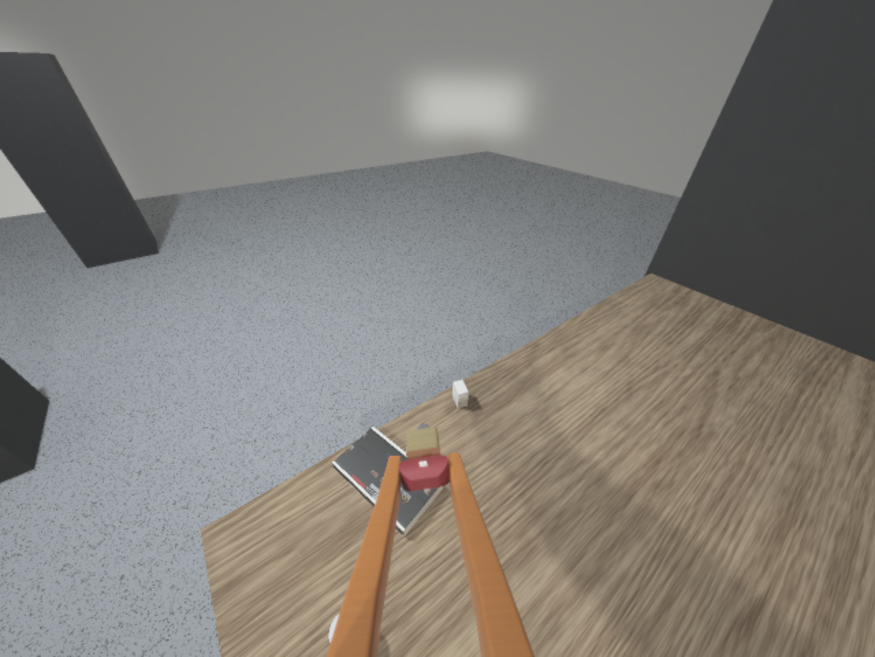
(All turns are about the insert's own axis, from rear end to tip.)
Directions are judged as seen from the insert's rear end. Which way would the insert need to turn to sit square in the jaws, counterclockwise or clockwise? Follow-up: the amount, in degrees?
clockwise, 7.2°
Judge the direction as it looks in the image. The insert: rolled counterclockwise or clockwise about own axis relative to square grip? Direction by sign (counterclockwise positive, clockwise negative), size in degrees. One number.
7.2
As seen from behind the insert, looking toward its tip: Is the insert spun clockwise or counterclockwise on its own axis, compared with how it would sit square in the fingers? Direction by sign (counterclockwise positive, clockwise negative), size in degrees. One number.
7.2
